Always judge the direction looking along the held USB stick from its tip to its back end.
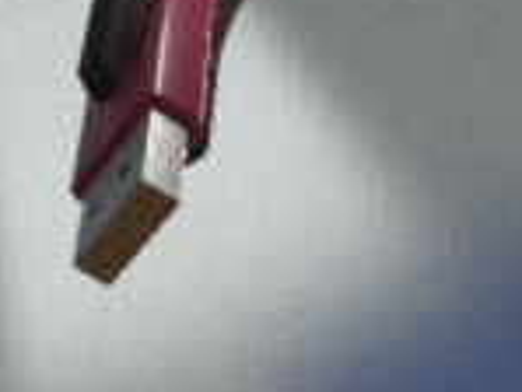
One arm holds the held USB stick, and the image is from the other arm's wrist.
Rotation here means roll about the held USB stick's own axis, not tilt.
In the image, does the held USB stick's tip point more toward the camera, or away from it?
toward
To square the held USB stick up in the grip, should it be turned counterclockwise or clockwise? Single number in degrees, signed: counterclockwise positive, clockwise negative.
-10
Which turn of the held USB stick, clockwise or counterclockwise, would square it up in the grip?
clockwise
